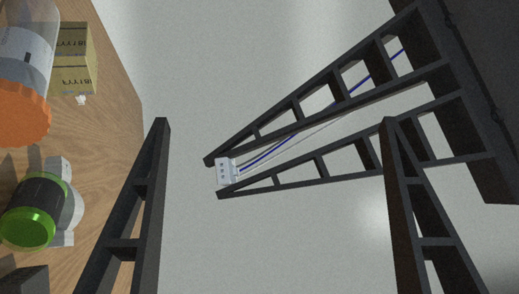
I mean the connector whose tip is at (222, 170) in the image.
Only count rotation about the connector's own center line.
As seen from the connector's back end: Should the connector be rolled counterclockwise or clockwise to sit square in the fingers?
clockwise
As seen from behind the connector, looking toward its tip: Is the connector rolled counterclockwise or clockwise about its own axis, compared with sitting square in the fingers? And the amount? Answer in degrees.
counterclockwise, 14 degrees
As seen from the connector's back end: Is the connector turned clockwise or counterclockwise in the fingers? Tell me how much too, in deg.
counterclockwise, 14 degrees
